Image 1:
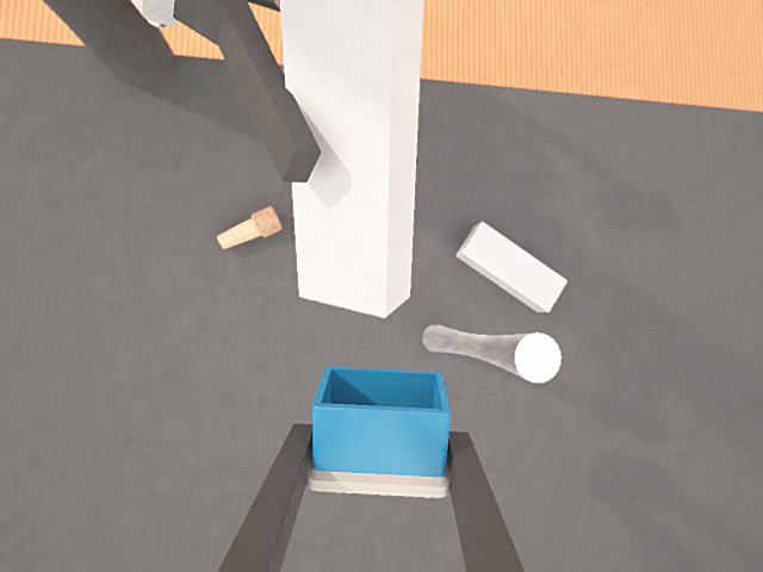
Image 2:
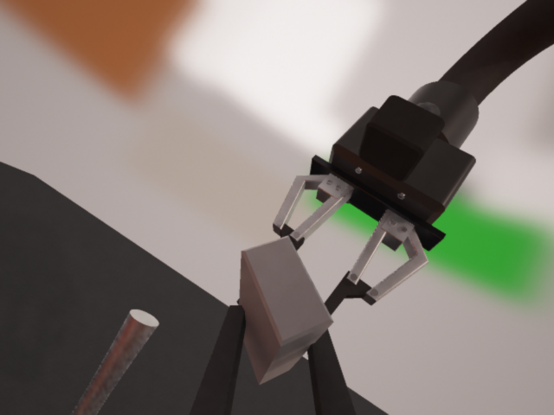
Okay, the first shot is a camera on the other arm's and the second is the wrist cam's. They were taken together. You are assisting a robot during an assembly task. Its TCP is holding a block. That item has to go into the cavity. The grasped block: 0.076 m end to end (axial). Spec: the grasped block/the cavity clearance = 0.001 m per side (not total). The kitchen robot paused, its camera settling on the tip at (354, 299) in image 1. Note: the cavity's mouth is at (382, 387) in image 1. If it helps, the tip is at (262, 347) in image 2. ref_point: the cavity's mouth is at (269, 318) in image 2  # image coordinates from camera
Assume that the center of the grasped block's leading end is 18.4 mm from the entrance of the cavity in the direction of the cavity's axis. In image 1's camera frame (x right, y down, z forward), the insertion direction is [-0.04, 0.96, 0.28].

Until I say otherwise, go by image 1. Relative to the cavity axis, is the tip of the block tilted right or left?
right

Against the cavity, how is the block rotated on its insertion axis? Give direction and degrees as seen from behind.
Clockwise 26°

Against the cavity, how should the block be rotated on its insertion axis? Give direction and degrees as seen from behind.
Anticlockwise 26°

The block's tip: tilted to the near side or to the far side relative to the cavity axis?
far side

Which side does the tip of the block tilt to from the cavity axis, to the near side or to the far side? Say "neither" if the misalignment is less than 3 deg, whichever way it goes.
far side

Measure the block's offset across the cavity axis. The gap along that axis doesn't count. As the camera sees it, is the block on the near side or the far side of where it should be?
the far side

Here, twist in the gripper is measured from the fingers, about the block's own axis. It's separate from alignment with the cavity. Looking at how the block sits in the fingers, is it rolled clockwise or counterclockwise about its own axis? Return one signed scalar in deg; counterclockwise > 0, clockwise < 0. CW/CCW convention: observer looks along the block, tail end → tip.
25

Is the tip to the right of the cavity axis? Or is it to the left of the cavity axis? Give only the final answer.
left
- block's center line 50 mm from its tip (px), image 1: (352, 103)
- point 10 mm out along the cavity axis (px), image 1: (384, 351)
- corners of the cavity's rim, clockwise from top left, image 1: (331, 369), (435, 374), (443, 409), (320, 403)
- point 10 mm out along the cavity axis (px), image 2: (269, 313)
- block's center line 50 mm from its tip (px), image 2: (274, 313)
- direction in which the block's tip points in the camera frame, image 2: [-0.12, 0.60, 0.79]
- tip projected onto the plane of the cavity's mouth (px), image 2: (262, 353)
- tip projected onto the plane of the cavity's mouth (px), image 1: (353, 358)

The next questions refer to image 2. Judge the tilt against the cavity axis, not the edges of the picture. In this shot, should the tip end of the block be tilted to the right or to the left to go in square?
It should be tilted to the right.

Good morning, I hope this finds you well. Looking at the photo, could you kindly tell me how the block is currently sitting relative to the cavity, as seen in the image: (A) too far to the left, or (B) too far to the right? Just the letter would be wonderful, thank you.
A
